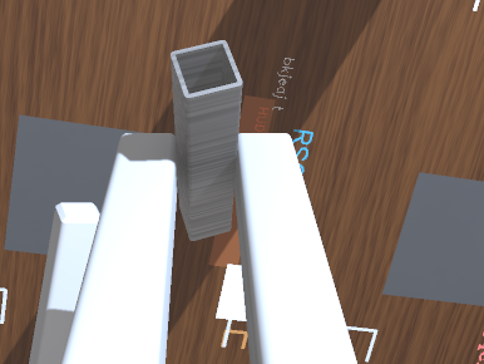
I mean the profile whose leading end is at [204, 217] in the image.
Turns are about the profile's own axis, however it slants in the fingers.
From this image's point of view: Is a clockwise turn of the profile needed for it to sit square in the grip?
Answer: Yes
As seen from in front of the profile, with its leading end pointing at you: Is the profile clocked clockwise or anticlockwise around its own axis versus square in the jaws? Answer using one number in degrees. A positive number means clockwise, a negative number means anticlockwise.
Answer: 16.5
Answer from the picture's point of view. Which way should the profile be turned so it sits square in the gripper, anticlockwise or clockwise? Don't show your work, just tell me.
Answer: Clockwise
